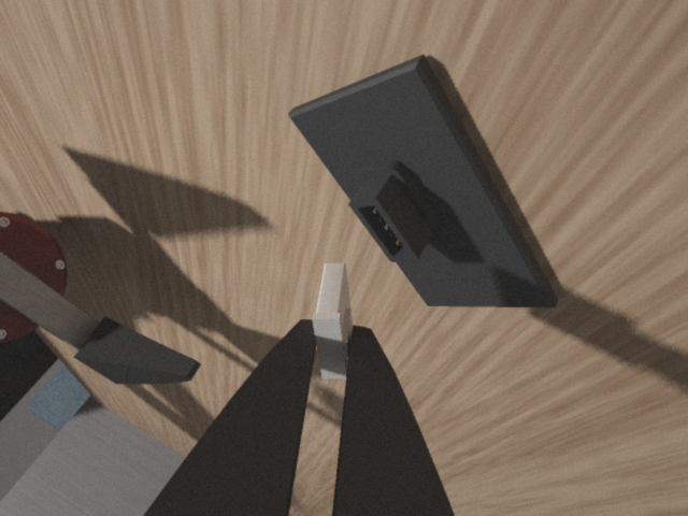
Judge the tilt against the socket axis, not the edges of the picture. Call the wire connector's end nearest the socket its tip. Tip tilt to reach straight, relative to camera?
25° toward the camera.

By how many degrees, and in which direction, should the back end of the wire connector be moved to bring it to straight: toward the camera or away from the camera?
25°, away from the camera

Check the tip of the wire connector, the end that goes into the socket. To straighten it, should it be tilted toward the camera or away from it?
Toward the camera

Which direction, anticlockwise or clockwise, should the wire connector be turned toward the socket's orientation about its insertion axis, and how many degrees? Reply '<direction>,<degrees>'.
anticlockwise,28

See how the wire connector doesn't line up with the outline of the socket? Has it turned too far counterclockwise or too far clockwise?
clockwise

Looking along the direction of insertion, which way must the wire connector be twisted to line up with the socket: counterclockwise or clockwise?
counterclockwise

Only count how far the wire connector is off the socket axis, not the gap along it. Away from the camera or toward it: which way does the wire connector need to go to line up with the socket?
toward

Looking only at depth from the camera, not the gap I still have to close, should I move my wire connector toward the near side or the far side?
Toward the near side.

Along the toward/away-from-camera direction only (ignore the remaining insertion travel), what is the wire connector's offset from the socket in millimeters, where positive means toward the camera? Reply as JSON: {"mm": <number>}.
{"mm": -7}

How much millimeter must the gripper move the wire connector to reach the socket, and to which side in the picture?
2 mm to the right

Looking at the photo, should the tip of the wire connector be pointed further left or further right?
It should be pointed further right.

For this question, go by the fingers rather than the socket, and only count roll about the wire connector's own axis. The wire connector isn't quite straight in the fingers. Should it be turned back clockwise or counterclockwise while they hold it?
It should be turned back clockwise, 11 degrees.

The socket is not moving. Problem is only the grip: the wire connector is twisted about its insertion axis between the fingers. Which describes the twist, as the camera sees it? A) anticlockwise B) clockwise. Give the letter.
A

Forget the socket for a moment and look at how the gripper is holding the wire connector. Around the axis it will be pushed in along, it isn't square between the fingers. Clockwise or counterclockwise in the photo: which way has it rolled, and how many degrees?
counterclockwise, 11 degrees
